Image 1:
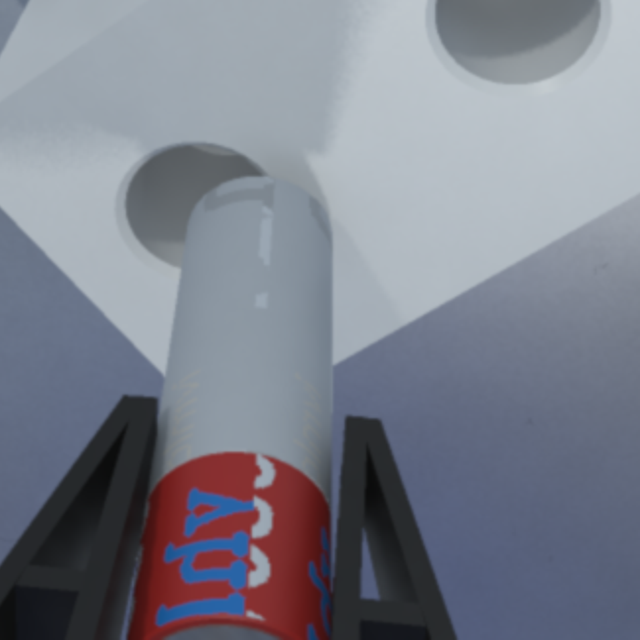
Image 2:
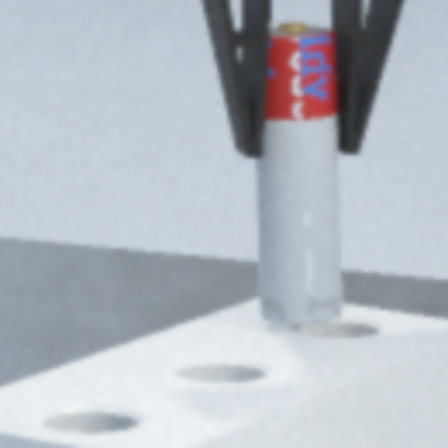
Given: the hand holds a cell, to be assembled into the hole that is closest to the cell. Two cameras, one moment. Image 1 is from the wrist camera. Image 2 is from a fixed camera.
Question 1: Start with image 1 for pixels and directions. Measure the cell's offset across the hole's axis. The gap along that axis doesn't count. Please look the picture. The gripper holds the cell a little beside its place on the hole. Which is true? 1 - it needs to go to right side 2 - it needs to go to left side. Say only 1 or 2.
2

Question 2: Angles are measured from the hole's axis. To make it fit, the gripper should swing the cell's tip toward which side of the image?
Right

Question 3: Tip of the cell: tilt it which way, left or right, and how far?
3° to the right

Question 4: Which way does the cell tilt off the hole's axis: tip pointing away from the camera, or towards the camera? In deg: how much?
towards, 1°

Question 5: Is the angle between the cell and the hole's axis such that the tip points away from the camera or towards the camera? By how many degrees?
towards, 1°
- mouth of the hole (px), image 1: (199, 215)
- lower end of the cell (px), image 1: (259, 234)
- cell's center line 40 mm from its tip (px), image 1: (234, 570)
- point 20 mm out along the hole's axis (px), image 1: (170, 347)
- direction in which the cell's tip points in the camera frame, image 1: [0.02, -0.43, 0.90]
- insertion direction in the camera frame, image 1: [0.06, -0.40, 0.91]
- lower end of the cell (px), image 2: (302, 316)
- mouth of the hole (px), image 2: (336, 326)
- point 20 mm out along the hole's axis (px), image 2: (337, 213)
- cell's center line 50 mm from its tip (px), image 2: (292, 30)
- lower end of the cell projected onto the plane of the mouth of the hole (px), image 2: (301, 328)
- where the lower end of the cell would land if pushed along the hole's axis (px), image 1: (261, 222)
